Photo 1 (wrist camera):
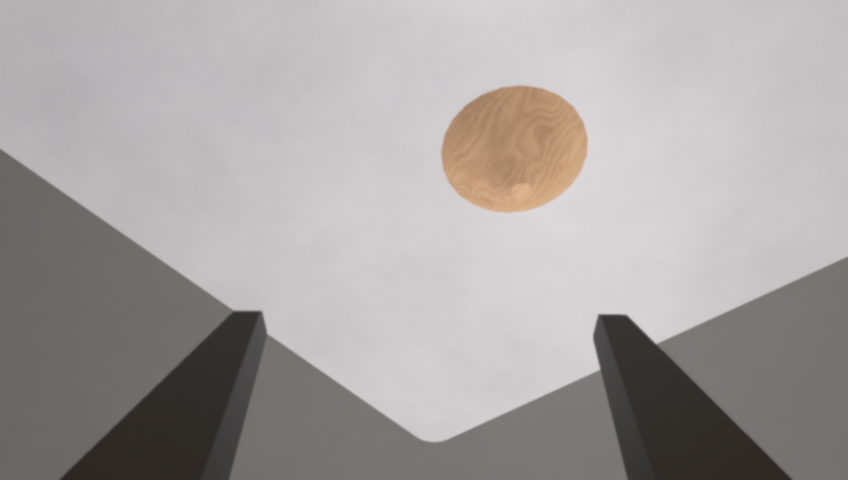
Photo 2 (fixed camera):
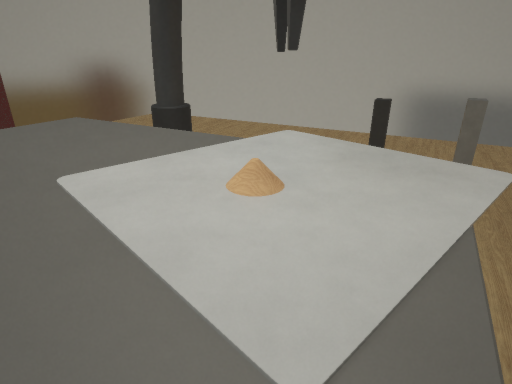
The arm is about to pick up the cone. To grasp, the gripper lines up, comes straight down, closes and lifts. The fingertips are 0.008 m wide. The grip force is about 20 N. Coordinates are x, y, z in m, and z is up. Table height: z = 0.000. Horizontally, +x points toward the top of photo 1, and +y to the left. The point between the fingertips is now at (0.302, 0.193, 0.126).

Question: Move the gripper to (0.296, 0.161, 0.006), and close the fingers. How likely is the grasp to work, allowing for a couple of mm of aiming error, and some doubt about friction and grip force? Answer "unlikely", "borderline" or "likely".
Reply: unlikely
